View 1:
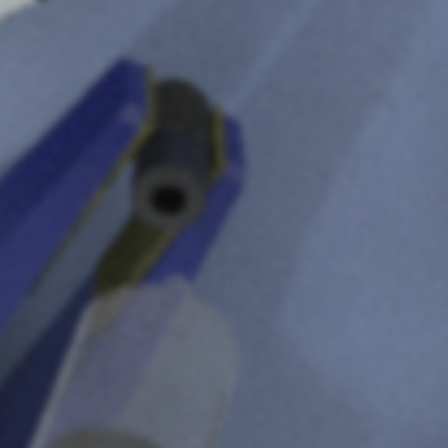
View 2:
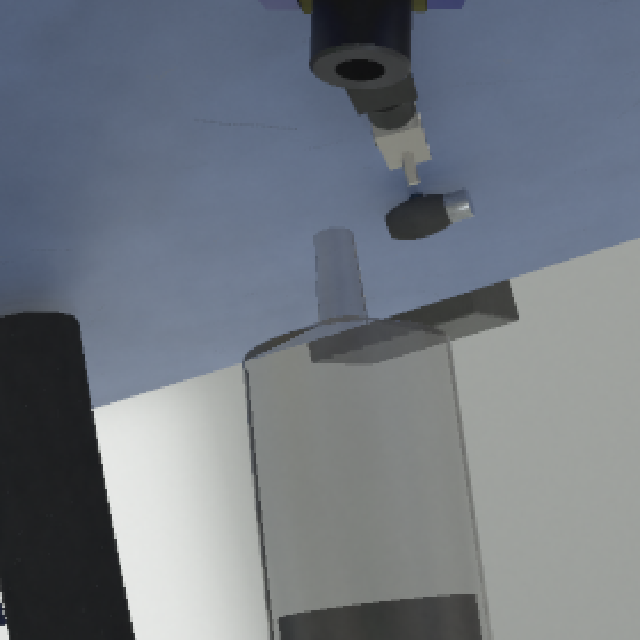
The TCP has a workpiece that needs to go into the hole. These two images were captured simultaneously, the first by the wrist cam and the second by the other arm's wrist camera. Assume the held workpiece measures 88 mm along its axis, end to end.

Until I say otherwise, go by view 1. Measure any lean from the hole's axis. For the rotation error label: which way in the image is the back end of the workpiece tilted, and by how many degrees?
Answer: Left, 10°
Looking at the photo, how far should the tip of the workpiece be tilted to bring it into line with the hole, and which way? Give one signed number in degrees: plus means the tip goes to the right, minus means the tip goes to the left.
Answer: -10°
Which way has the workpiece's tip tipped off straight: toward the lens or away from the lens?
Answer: Toward the lens, by 2°.
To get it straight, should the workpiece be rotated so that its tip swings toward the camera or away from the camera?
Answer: Away from the camera
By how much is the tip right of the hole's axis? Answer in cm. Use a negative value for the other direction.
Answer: 0.2
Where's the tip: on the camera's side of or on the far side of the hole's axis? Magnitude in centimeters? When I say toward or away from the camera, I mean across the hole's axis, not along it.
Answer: 0.1 cm to the far side
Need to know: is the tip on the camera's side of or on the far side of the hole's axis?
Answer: far side
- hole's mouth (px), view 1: (168, 200)
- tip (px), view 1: (177, 287)
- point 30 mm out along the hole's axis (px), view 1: (161, 343)
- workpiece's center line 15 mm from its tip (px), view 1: (152, 366)
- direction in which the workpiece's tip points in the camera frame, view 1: [0.12, -0.57, 0.81]
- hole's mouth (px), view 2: (360, 70)
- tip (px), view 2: (333, 235)
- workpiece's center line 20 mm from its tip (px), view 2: (356, 442)
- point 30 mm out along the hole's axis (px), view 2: (353, 369)
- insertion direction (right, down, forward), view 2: [0.00, -0.97, 0.25]
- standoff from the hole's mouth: 1.7 cm
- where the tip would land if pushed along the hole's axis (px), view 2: (339, 69)
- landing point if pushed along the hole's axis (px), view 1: (180, 209)
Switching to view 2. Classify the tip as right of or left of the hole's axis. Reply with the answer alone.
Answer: left
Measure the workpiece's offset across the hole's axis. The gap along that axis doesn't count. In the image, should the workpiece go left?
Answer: No
